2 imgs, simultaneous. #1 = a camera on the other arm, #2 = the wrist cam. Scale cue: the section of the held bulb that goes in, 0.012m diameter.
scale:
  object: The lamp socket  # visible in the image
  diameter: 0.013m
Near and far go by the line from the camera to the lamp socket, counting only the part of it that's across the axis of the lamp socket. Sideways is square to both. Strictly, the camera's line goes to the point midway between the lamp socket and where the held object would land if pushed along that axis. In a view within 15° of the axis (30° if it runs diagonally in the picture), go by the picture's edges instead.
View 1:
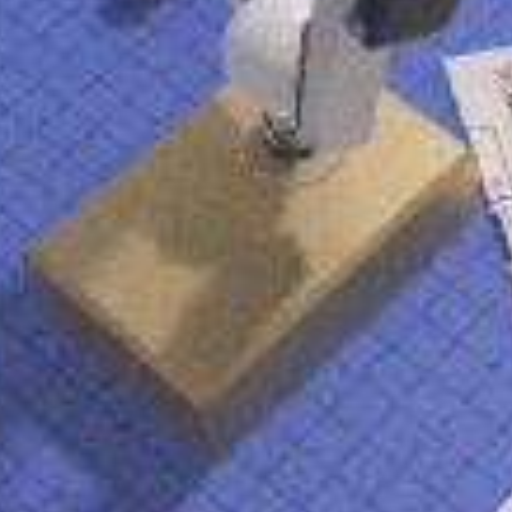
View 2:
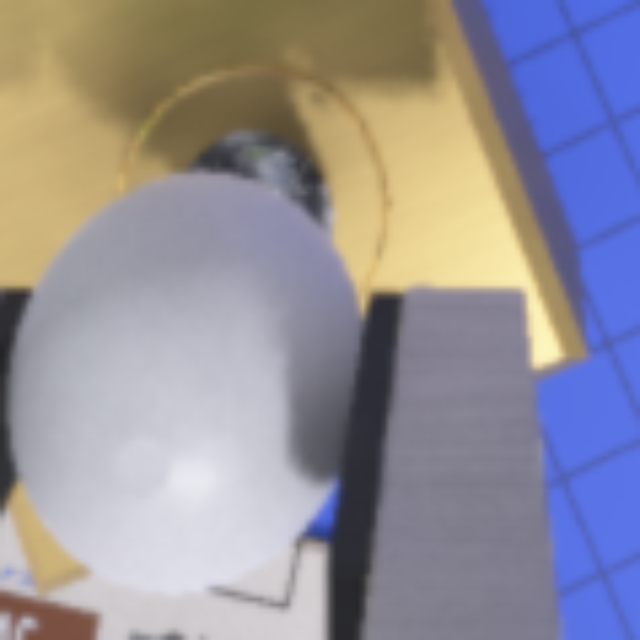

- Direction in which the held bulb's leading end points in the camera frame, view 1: [0.00, 0.54, 0.84]

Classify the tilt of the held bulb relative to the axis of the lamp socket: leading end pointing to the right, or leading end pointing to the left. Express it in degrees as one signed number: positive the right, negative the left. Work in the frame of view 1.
-1
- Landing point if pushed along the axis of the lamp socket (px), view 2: [268, 212]
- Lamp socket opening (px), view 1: [294, 134]
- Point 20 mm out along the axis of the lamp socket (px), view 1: [289, 73]
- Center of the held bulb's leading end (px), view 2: [267, 214]
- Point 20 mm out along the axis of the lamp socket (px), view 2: [205, 323]
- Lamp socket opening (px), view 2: [251, 212]
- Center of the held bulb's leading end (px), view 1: [292, 127]
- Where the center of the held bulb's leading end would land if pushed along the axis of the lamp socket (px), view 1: [292, 128]
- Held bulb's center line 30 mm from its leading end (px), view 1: [285, 39]

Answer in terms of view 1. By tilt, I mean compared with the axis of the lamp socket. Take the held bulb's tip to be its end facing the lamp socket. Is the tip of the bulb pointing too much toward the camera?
No

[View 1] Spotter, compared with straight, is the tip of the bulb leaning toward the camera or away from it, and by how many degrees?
Away from the camera, 2°
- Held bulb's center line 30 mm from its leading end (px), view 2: [177, 397]
